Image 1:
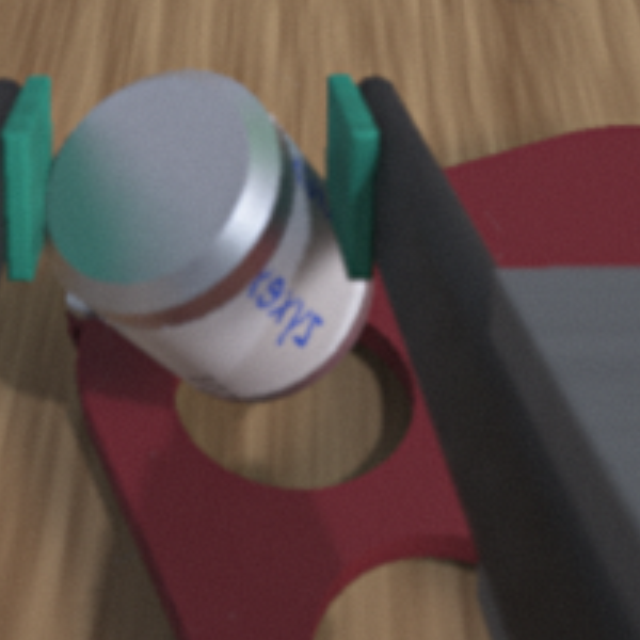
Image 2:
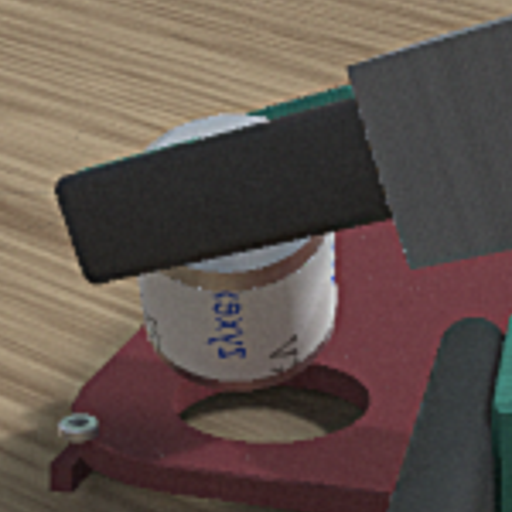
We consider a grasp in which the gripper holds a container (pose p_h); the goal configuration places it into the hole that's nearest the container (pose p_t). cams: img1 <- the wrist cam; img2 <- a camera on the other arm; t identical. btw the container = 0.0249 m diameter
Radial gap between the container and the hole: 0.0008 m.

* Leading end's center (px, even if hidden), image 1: [268, 296]
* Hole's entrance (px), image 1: [294, 387]
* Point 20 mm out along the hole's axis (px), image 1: [302, 258]
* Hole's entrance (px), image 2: [272, 399]
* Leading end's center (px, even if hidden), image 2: [241, 321]
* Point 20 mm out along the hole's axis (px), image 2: [271, 261]
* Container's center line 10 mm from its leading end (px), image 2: [237, 276]
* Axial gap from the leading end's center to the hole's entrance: 12 mm
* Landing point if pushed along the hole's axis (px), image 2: [242, 401]
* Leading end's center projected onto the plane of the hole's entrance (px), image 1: [265, 368]
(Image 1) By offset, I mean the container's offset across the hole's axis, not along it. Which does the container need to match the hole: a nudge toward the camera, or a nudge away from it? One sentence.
It needs a nudge toward the camera.
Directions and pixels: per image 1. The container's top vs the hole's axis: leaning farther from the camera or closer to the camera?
Closer
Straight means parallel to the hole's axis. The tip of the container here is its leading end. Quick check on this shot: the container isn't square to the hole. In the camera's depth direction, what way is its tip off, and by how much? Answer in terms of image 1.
Away from the camera, 22.0°
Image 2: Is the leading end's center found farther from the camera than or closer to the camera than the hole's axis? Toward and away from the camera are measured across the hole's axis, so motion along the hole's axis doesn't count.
Closer
